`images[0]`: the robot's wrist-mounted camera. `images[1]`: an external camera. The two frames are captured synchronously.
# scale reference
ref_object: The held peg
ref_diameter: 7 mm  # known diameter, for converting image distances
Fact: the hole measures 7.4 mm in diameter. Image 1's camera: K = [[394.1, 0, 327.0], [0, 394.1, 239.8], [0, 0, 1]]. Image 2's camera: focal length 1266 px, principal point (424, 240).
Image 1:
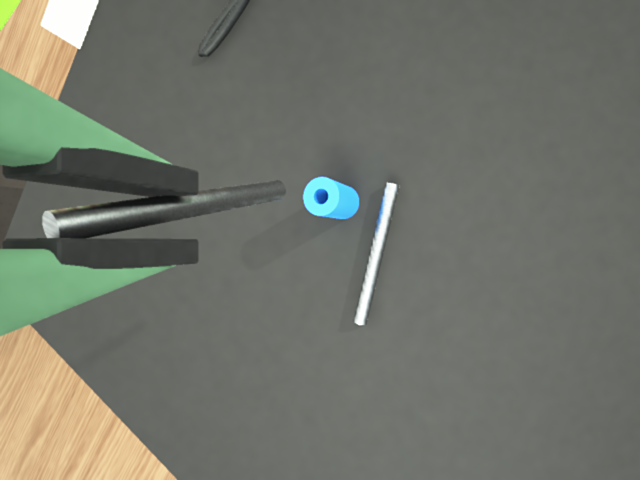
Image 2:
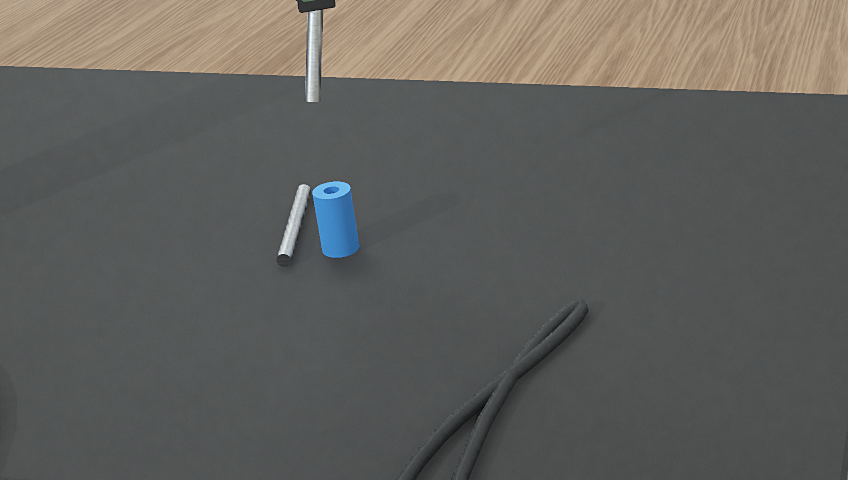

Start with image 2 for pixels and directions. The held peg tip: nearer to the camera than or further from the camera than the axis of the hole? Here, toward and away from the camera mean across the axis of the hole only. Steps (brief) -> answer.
Image 2: tip at (312, 101), hole at (331, 190)
Image 1: tip at (278, 190), hole at (321, 196)
Let g be the gap along the axis, d the offset away from image 2's camera, and s the offset to the right in image 2
s ≈ -1.9 mm
In image 2 it looks 40.3 mm out along the axis: 0.9 g + 0.43 d = 40.3
In image 1 it looks 1.8 mm across the axis (down is positive): 0.97 d + 0.23 s = 1.8
Solving: g = 43.7 mm, d = 2.3 mm
Answer: Further

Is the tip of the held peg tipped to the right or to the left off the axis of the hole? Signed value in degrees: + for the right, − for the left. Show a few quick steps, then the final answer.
Tip at (312, 101)
30 mm back along its center line: (314, 32)
If it were straight, that would be at (301, 36)
The difference has a component of 13.3 px to the right
At about 2.31 px/mm, that's 13.3 / 2.31 = 5.8 mm
Its rear end leans asin(5.8 / 30) = 11° that way, so its tip points to the left
Answer: -11

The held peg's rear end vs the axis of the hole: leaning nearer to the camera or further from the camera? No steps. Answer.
Further
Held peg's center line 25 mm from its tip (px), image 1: (224, 199)
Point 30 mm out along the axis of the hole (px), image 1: (291, 188)
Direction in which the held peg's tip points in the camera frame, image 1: [0.54, -0.21, 0.81]
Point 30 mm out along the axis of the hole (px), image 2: (321, 130)
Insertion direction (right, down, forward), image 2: [0.11, 0.87, 0.48]
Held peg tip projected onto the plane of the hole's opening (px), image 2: (327, 188)
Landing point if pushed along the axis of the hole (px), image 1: (324, 201)

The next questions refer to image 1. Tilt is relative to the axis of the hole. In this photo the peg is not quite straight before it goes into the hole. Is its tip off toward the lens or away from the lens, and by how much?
Toward the lens, 8°
